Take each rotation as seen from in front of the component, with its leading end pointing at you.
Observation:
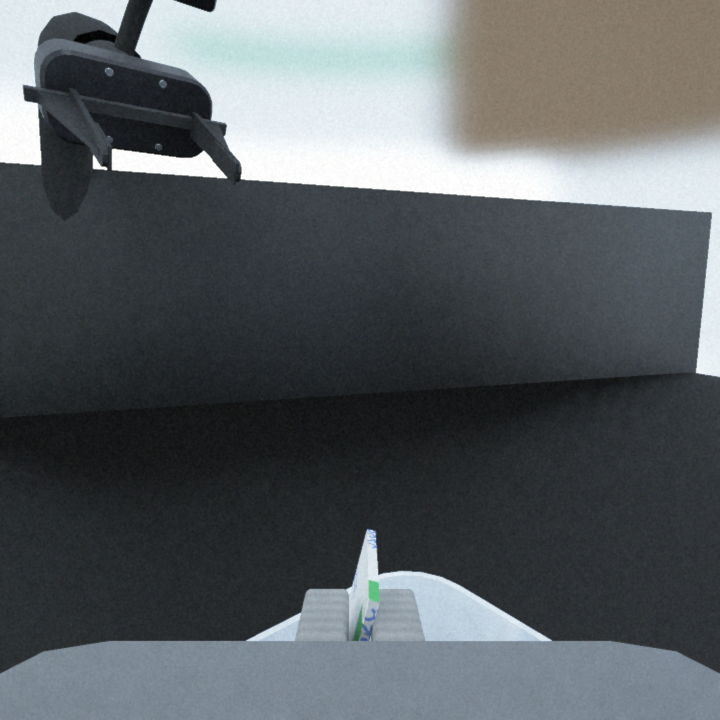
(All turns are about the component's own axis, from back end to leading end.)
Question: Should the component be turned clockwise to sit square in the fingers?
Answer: yes
